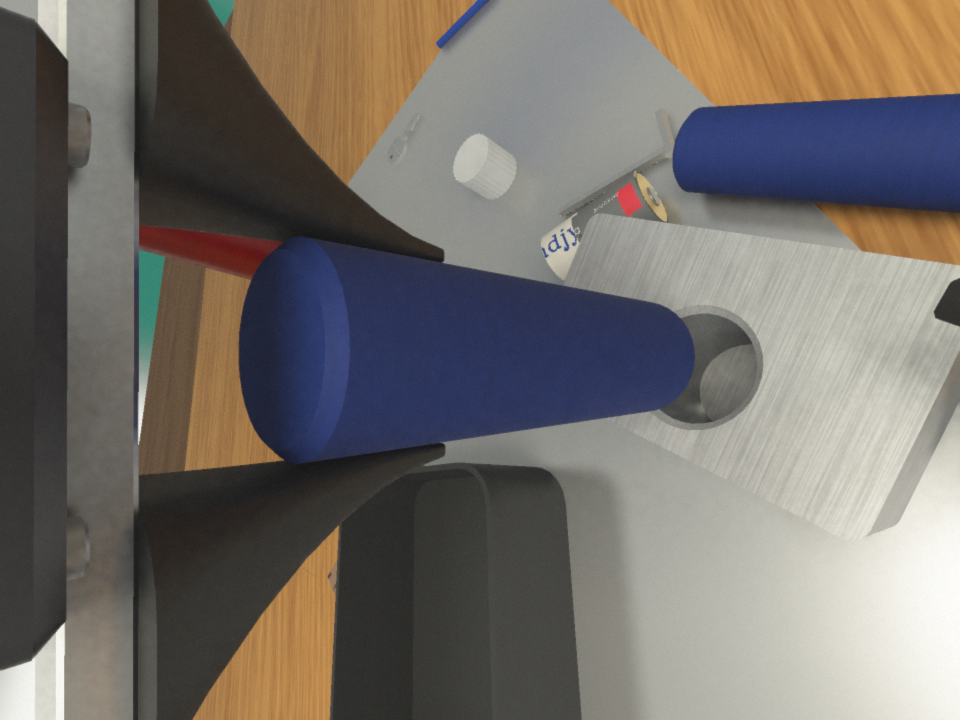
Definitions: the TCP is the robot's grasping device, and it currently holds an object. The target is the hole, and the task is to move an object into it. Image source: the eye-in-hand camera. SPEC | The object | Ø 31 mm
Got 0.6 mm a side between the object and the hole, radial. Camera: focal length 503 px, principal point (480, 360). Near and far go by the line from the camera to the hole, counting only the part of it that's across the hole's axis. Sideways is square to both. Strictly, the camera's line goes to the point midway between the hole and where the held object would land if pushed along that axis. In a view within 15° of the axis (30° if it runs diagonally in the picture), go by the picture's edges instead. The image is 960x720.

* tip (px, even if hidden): (642, 356)
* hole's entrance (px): (693, 366)
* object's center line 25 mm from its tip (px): (594, 355)
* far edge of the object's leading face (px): (603, 340)
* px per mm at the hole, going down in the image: 3.5
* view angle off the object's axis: 26.7 degrees
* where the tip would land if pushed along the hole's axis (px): (661, 364)

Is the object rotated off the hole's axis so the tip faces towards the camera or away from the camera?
away

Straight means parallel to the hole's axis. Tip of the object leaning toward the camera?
No

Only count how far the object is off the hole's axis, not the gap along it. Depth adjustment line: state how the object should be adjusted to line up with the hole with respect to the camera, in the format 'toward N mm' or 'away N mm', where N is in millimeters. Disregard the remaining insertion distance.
toward 9.2 mm

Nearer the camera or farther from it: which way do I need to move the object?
Nearer the camera.

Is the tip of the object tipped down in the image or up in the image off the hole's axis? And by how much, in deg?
9.4 degrees up

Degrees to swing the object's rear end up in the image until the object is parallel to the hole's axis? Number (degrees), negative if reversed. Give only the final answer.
9.4
